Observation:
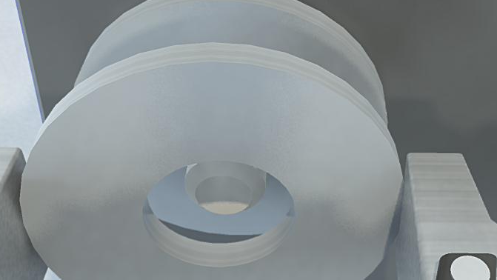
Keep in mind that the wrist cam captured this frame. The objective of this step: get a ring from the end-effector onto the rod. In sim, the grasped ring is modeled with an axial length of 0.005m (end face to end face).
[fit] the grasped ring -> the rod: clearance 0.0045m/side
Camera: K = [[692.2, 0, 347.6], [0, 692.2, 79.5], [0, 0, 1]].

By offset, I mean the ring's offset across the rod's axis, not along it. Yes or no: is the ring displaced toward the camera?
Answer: Yes
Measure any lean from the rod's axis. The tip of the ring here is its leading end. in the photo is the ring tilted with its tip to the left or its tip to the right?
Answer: left
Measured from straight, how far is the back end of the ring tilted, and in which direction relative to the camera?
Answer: 3.2°, toward the camera
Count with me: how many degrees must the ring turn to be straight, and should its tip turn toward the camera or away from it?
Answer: 3.2 degrees, toward the camera.
